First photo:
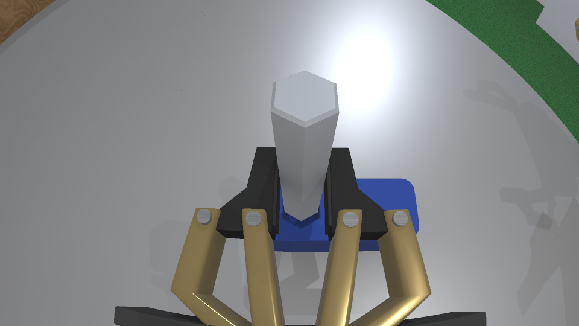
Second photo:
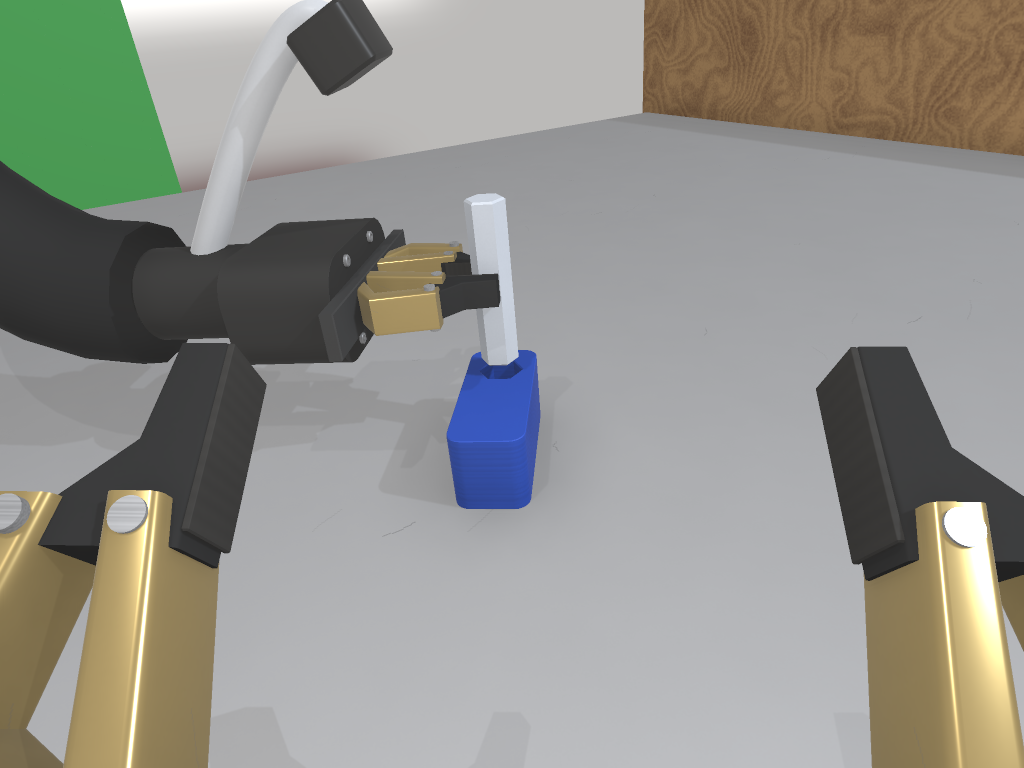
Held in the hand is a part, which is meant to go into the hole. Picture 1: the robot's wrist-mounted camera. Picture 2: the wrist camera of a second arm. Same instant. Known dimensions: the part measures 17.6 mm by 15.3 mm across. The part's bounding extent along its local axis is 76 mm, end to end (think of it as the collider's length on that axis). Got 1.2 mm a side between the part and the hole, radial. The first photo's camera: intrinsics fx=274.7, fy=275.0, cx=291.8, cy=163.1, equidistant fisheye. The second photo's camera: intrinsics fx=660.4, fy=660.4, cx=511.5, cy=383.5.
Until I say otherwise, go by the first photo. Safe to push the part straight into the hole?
Yes. It's lined up and straight, so push it straight in.
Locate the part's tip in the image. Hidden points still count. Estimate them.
(301, 203)
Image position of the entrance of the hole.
(301, 207)
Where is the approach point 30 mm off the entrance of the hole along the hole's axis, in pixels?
(301, 183)
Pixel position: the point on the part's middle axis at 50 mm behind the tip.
(303, 150)
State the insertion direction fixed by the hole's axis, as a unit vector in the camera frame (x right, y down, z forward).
[0.03, 0.46, 0.89]
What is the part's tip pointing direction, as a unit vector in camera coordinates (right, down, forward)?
[0.02, 0.46, 0.89]
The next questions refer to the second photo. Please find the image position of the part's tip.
(500, 358)
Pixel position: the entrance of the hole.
(500, 369)
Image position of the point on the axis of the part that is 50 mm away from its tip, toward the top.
(490, 257)
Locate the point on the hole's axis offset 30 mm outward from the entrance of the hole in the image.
(495, 311)
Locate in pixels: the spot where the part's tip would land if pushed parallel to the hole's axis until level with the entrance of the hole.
(501, 369)
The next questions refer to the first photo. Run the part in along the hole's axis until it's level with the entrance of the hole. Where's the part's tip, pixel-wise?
(301, 207)
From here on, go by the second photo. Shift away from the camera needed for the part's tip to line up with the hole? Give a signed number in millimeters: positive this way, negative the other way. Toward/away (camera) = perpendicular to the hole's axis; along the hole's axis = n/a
0
